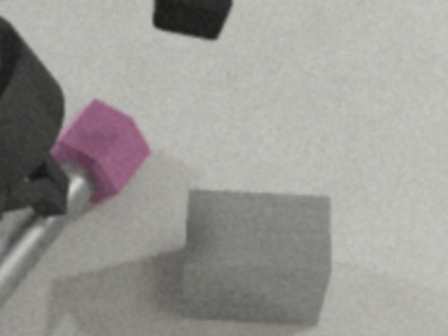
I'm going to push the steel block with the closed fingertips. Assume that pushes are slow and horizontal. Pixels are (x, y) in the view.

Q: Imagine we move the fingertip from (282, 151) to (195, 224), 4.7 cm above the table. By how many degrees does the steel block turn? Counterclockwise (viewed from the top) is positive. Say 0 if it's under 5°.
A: 31
